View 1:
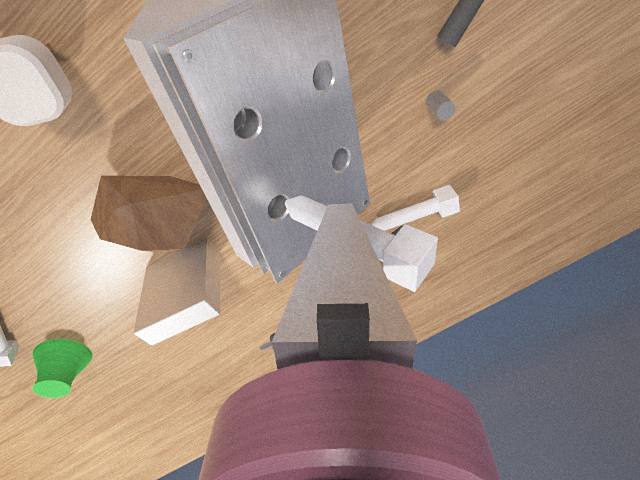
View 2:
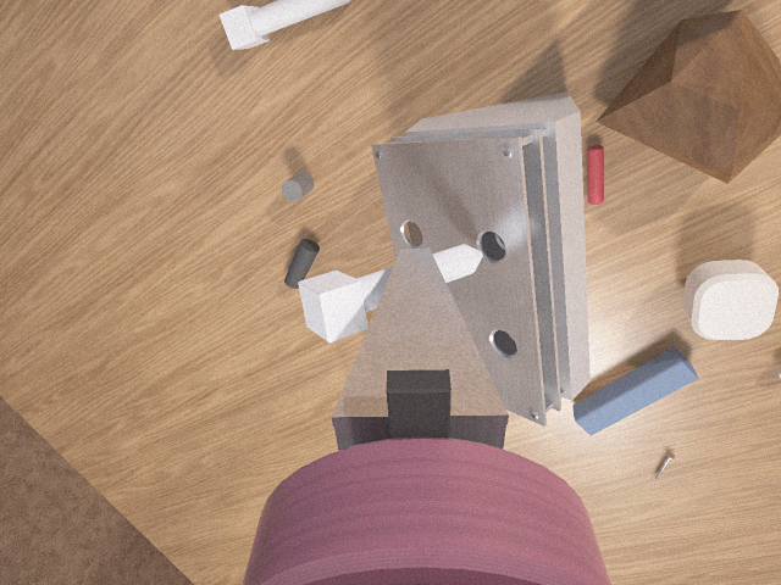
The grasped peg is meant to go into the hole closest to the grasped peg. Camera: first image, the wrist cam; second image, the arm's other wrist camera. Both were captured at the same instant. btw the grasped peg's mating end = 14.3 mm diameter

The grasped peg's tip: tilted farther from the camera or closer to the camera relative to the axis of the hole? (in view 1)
Closer

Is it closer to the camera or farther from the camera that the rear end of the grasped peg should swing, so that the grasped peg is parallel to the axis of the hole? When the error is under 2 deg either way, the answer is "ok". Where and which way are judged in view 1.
Closer

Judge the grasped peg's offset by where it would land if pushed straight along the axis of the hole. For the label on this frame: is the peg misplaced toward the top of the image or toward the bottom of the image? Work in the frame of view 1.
Top

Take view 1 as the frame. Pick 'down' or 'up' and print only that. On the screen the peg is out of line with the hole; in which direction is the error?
up
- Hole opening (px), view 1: (279, 207)
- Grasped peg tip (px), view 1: (287, 202)
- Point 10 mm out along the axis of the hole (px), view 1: (290, 213)
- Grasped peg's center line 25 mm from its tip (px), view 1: (321, 217)
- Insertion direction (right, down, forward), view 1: [-0.69, -0.39, 0.61]
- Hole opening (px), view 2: (490, 247)
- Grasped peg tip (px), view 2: (479, 254)
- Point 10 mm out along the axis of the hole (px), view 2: (477, 255)
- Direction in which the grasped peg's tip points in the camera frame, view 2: [0.82, -0.29, 0.49]
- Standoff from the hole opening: 3.8 mm
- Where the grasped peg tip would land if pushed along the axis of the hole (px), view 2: (484, 251)
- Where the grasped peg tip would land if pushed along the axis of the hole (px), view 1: (282, 200)
